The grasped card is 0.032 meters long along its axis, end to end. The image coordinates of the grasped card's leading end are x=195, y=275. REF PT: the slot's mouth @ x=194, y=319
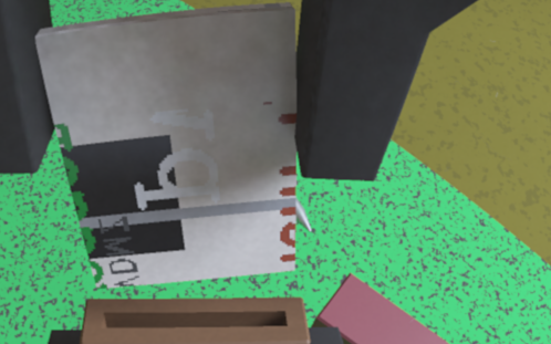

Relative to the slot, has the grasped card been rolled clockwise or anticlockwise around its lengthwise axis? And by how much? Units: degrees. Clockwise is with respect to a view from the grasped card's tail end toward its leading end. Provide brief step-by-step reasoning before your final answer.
Across its leading end, its midline runs from x=98, y=284 to x=293, y=265
Matched to the slot, that would run from x=98, y=282 to x=293, y=268
So it's rolled about 2° anticlockwise
So: anticlockwise, 2°
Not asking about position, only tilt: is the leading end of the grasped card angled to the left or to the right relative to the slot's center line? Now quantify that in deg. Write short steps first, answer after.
Leading end at x=195, y=275
30 mm back along its center line: x=165, y=34
If it were straight, that would be at x=194, y=44
The difference has a component of 29.7 px to the left
At about 11.01 px/mm, that's 29.7 / 11.01 = 2.7 mm
Its tail end leans asin(2.7 / 30) = 5° that way, so its leading end points to the right
So: right, 5°
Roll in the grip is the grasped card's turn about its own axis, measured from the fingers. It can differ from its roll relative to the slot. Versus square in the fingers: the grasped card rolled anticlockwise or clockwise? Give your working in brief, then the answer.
Across its leading end, its midline runs from x=98, y=284 to x=293, y=265
Square in the fingers, that would run from x=98, y=279 to x=294, y=270
So it's rolled about 4° anticlockwise
So: anticlockwise
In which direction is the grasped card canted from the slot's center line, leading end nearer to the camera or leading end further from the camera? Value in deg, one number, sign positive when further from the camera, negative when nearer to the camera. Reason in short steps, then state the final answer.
If it were straight, the grasped card would be seen about 43° from end-on
It's seen about 48° from end-on
Its tail end leans 48 - 43 = 5° further from the camera, so its leading end points nearer to the camera
So: -5
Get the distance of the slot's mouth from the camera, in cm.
7.8 cm
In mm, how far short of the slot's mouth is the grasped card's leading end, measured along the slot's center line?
8.8 mm
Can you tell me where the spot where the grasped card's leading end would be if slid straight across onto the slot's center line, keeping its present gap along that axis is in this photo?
x=194, y=274
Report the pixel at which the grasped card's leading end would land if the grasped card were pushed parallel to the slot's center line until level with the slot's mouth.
x=195, y=320
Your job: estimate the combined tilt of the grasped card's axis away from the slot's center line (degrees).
7°
